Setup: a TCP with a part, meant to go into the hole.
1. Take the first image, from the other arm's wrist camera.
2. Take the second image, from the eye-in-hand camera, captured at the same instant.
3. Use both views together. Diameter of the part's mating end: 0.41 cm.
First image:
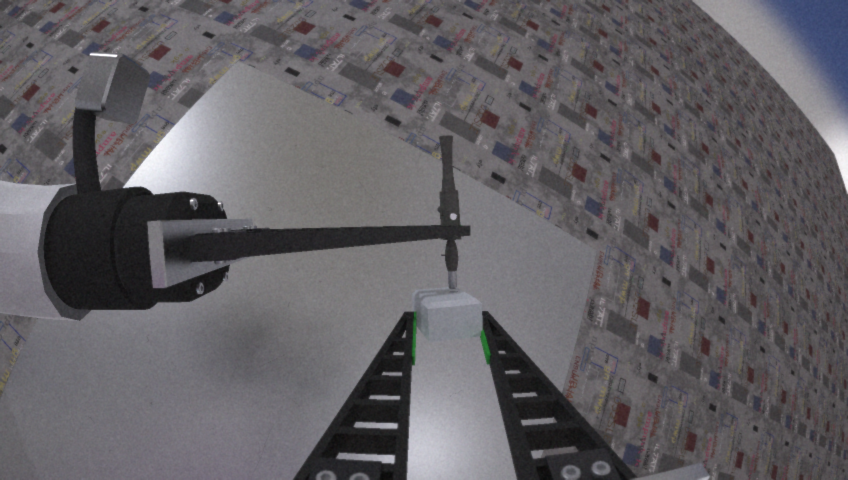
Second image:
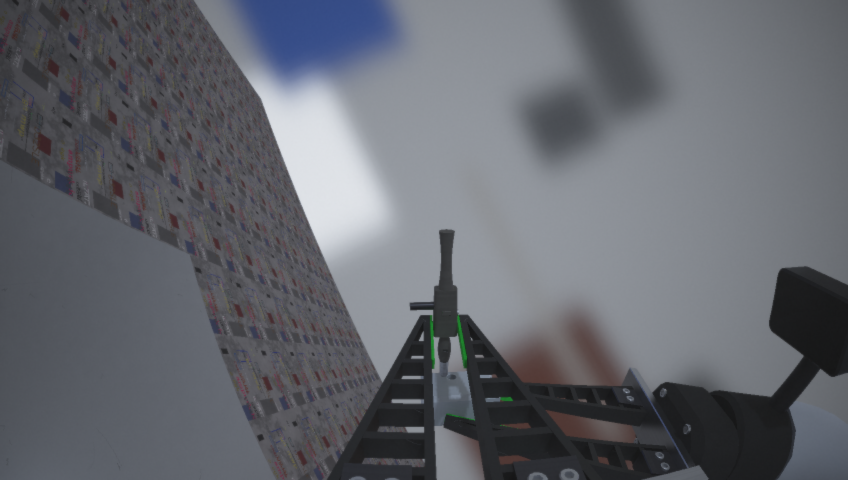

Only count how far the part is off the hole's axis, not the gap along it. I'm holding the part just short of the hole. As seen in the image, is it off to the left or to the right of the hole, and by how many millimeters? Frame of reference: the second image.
To the left, 3.9 mm

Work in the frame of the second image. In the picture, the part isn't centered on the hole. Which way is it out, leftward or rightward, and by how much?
Leftward, 3.9 mm

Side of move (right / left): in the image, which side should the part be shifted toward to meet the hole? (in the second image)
Right
